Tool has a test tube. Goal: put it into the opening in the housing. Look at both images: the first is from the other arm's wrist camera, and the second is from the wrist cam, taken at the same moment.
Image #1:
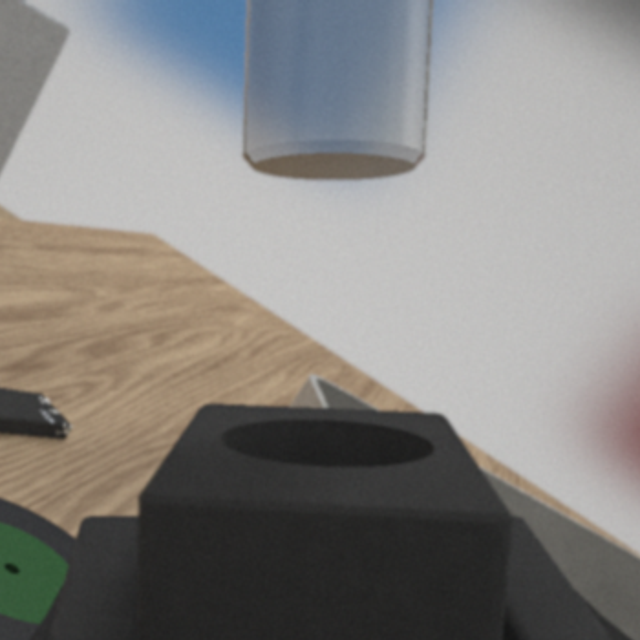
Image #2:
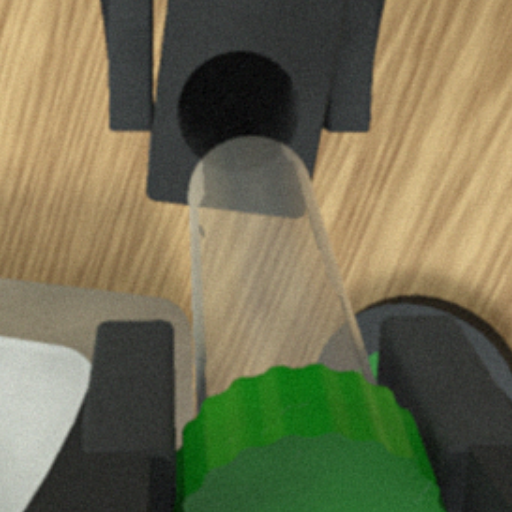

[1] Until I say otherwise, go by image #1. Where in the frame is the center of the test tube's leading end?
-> (332, 167)
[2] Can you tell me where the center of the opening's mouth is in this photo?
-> (326, 440)
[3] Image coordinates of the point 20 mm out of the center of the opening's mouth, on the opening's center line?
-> (335, 239)
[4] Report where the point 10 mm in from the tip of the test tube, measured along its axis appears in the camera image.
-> (336, 65)
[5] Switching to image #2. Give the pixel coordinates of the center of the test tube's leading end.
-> (249, 191)
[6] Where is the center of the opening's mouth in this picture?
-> (238, 112)
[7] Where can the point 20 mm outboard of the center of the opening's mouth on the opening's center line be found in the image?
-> (247, 143)
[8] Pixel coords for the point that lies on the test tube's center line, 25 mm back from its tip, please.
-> (263, 271)
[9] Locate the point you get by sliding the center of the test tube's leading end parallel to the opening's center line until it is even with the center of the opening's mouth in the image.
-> (237, 142)
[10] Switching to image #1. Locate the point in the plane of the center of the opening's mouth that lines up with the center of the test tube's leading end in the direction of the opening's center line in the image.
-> (320, 429)
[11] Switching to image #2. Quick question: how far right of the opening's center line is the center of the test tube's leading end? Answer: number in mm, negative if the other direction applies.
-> -1.7
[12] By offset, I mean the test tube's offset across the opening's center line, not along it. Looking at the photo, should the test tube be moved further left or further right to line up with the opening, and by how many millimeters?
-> Further right, 1.7 mm
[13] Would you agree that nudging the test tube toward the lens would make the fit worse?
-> No
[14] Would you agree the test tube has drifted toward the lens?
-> No
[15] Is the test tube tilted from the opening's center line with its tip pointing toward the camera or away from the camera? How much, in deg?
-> Toward, 5 degrees
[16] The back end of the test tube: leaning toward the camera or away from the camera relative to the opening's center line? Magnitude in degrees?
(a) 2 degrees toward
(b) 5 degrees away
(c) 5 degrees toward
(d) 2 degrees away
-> b
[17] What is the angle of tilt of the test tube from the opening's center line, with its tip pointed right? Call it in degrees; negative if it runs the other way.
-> +2
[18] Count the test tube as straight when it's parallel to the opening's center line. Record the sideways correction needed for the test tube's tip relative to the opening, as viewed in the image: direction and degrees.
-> Left, 2°
